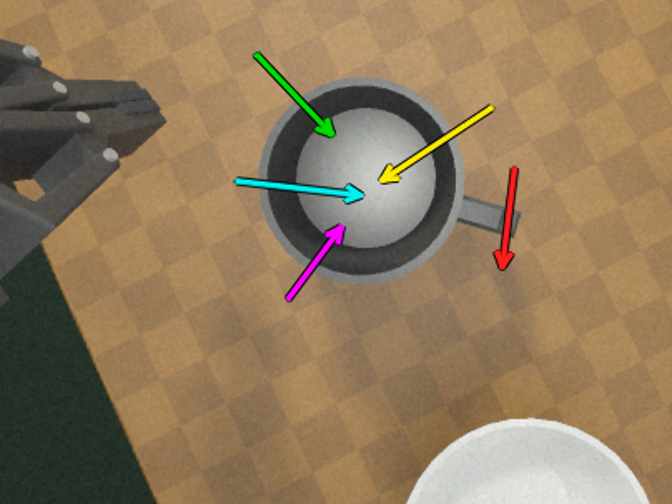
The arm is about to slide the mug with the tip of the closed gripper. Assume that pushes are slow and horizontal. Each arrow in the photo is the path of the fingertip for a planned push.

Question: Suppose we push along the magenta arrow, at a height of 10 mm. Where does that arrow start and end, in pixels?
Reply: From [288, 298] to [340, 227]

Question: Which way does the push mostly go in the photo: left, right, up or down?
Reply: up

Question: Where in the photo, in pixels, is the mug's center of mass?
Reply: [375, 181]

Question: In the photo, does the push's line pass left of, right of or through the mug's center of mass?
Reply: Through it

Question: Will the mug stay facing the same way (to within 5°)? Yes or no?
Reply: Yes
